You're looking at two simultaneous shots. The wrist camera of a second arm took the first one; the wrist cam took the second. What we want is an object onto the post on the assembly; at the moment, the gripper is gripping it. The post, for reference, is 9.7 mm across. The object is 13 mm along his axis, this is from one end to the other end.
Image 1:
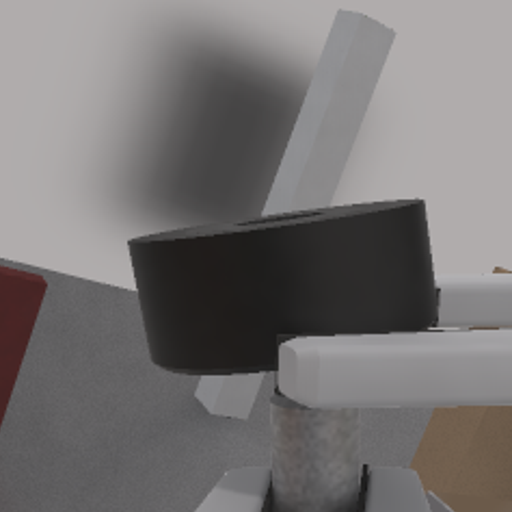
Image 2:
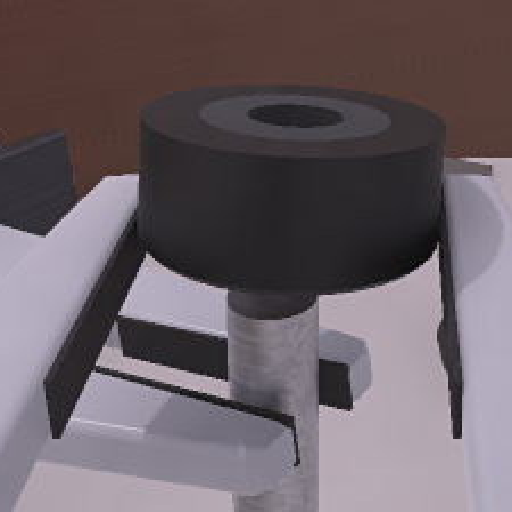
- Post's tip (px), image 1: (314, 398)
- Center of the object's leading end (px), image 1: (298, 339)
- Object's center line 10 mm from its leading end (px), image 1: (283, 248)
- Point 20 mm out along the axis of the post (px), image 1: (310, 213)
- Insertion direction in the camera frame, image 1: [0.00, 0.98, 0.20]
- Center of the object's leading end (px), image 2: (289, 236)
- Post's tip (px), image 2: (272, 295)
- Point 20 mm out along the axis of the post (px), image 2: (269, 117)
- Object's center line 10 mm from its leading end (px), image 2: (294, 144)
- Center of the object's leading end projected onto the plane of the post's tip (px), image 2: (290, 290)
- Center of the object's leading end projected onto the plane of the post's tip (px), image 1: (299, 396)
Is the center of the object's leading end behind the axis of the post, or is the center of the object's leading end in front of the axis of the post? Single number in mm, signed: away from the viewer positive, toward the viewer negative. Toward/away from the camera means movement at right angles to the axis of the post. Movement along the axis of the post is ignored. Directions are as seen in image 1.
1
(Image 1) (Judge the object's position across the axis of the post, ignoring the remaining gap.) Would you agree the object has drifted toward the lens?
No
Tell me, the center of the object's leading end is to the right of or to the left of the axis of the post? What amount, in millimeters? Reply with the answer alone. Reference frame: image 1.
2 mm left
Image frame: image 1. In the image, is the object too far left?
Yes
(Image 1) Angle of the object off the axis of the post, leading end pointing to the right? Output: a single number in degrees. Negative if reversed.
7
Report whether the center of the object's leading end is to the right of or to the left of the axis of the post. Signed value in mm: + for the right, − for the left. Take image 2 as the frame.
2
